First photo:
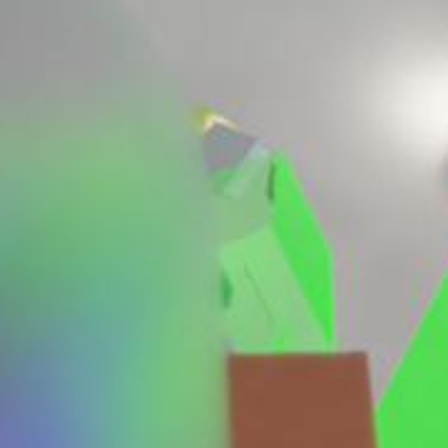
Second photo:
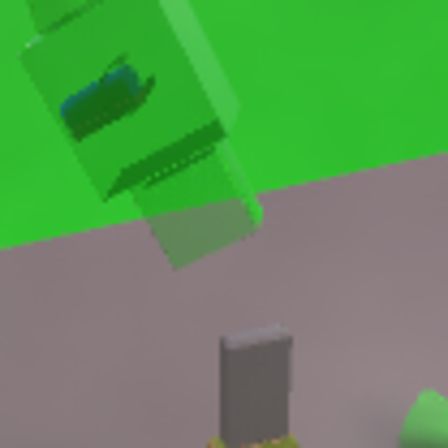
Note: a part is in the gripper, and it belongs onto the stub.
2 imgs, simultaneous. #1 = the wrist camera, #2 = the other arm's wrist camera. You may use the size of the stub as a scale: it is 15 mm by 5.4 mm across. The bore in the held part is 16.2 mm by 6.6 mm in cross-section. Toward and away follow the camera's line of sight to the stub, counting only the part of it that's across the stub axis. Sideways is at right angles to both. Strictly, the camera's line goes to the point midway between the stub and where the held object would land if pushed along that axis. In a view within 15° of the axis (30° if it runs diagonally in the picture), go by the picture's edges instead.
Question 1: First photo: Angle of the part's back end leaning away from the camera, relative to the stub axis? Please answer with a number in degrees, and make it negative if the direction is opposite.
-22

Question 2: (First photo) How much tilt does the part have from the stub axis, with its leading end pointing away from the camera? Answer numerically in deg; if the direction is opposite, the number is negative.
22

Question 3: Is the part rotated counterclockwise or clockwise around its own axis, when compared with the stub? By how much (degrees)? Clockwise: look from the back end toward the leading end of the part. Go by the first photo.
clockwise, 26 degrees

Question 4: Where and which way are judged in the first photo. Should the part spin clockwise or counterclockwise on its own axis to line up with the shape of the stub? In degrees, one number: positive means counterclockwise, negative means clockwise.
26

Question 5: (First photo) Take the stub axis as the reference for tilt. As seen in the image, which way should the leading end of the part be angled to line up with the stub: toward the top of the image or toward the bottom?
bottom

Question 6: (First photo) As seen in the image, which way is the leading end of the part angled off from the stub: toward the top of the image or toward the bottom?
top

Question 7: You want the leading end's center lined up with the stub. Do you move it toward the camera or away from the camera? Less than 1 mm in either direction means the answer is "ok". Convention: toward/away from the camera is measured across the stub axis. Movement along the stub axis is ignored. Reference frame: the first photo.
away

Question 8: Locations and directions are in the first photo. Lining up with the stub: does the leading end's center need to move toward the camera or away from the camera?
away
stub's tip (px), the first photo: [250, 173]
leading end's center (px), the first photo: [241, 191]
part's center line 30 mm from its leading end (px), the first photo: [222, 259]
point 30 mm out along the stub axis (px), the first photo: [315, 205]
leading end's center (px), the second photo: [219, 242]
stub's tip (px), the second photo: [255, 333]
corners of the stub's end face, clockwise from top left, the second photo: [224, 335], [280, 323], [286, 331], [230, 342]
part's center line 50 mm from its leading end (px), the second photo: [96, 14]
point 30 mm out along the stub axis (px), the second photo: [258, 202]
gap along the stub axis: 18.2 mm
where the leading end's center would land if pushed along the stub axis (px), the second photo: [219, 318]
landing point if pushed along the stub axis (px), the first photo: [208, 172]
